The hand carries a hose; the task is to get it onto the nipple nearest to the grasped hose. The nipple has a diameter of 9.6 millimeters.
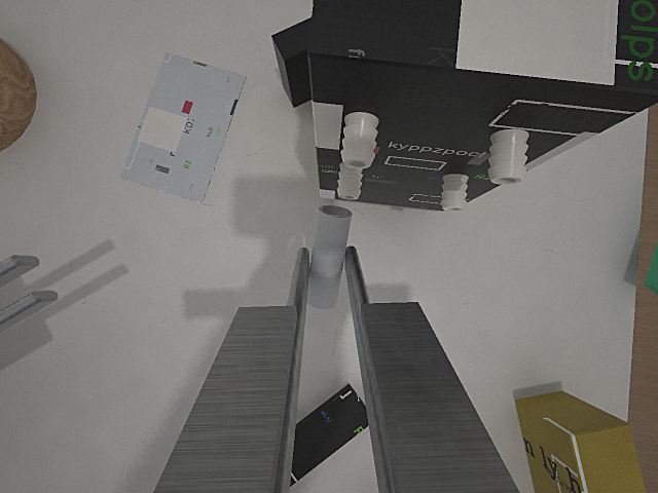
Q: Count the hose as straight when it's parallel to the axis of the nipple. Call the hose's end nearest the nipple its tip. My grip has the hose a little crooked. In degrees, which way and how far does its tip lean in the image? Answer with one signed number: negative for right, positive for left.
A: -3°
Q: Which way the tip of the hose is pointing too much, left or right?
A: It points too much to the right.
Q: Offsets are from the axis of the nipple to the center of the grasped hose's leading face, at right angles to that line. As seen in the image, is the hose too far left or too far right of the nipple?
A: Too far left
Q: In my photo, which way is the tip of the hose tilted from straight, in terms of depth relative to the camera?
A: Toward the camera
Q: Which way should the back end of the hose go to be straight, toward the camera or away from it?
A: Toward the camera, by 29°.
